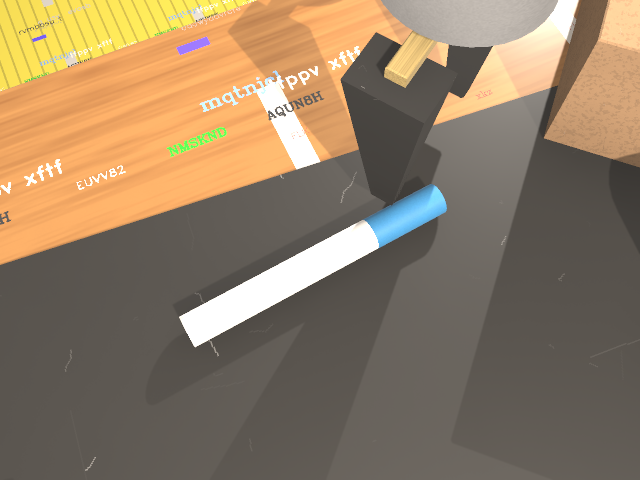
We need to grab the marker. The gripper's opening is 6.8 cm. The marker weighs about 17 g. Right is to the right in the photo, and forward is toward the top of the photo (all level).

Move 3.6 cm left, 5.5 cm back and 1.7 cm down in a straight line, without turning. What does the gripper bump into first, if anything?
The marker
